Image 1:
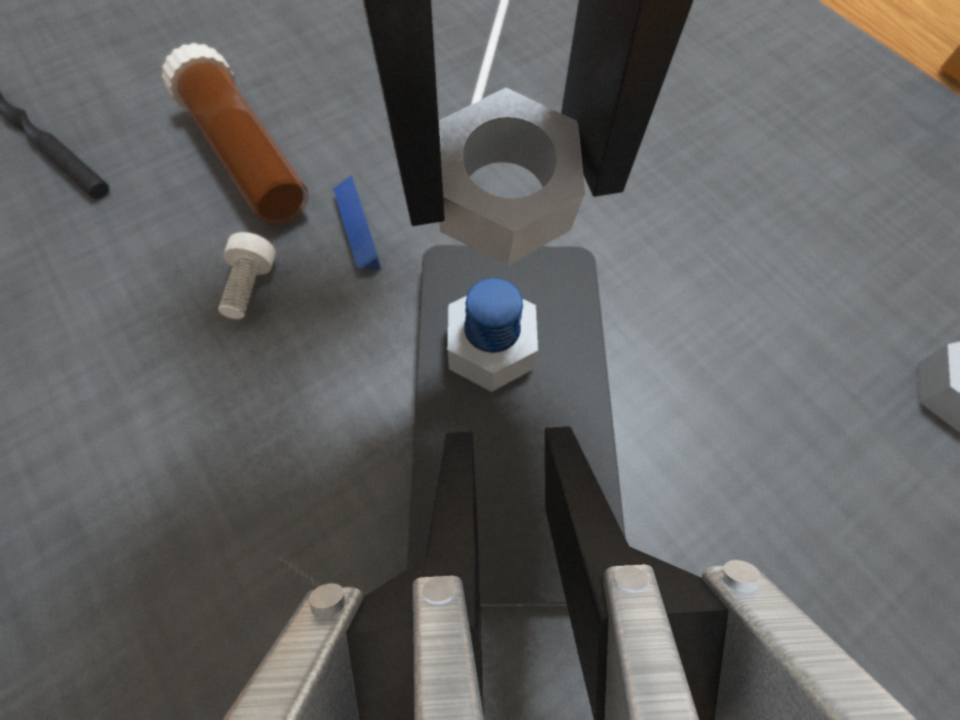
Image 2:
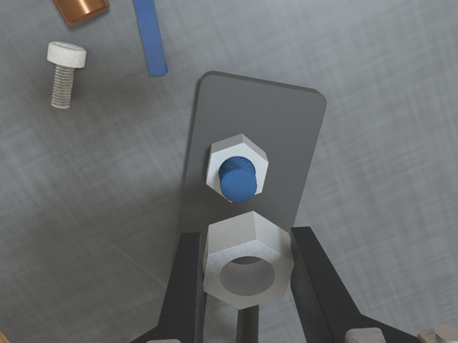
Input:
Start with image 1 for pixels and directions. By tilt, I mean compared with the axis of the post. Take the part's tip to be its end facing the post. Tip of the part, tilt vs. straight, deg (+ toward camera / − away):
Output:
-9°

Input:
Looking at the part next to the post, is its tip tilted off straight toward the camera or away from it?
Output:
Its tip is tilted off away from the camera.

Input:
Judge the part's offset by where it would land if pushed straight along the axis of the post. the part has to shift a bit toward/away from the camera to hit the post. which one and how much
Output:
away, 1.8 mm

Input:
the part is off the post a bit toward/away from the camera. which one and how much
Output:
toward, 1.8 mm

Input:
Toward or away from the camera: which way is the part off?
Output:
Toward the camera

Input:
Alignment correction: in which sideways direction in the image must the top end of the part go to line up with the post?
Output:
Left

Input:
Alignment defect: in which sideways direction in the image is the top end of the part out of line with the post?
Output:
Right

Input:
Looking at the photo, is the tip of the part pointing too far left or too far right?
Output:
It's pointing too far left.
